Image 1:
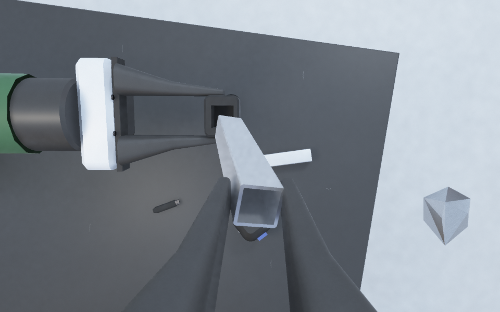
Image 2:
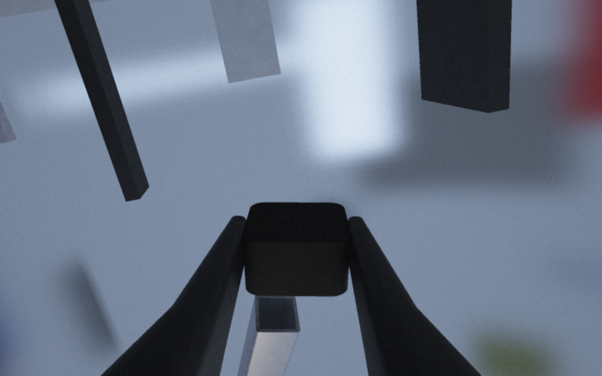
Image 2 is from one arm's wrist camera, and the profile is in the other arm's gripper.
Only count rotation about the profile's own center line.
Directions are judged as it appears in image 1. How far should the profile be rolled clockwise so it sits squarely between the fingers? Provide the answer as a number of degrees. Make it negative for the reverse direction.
-11

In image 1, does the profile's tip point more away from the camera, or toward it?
Away

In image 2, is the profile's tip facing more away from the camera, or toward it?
Toward

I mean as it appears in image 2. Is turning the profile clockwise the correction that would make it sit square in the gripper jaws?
Yes

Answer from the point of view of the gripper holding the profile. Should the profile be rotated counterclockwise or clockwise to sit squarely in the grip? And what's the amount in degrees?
Counterclockwise, 11 degrees

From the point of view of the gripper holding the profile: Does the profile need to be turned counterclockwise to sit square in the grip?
Yes
